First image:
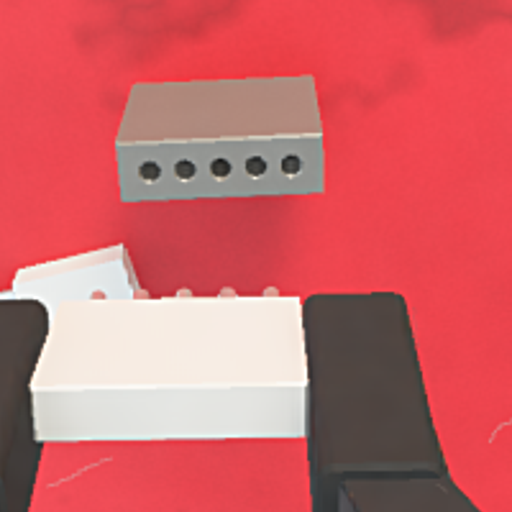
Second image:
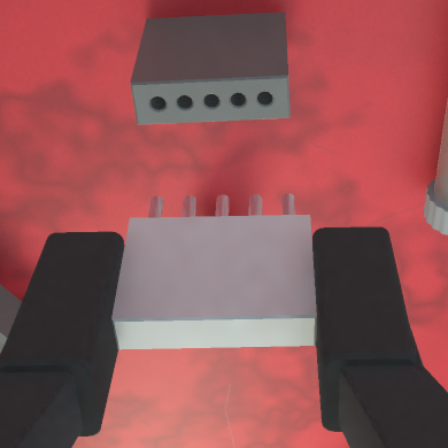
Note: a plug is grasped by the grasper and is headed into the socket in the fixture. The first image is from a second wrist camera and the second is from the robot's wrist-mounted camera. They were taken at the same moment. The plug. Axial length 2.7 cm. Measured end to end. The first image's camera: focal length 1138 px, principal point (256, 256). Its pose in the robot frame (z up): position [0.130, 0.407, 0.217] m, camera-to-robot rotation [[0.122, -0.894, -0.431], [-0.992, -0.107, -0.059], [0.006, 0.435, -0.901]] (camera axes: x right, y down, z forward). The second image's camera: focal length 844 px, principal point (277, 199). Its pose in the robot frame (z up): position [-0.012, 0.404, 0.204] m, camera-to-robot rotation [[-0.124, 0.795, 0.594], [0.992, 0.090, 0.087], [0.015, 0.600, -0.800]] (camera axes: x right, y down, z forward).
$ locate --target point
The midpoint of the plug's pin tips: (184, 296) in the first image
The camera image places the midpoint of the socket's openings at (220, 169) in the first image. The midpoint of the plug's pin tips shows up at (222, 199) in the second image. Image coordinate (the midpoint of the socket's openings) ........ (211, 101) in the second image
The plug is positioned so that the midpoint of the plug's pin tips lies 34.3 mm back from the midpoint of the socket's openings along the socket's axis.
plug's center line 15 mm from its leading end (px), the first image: (177, 354)
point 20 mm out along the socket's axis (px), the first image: (217, 226)
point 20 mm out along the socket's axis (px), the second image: (205, 161)
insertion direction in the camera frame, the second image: [-0.02, -0.60, 0.80]
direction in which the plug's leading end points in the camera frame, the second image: [-0.01, -0.65, 0.76]
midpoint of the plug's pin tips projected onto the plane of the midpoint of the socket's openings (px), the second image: (229, 89)
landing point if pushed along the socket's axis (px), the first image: (196, 185)
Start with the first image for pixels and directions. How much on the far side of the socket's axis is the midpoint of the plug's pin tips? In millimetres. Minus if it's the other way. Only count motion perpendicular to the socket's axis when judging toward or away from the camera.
+3
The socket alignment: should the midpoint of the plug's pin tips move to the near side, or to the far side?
near side
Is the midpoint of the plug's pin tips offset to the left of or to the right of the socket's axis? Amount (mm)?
3 mm left
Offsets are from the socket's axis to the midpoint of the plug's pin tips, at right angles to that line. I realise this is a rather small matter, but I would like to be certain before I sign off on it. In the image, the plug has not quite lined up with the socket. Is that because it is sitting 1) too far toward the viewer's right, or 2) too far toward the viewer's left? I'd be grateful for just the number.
2
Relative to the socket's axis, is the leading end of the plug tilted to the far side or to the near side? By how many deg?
3° to the far side
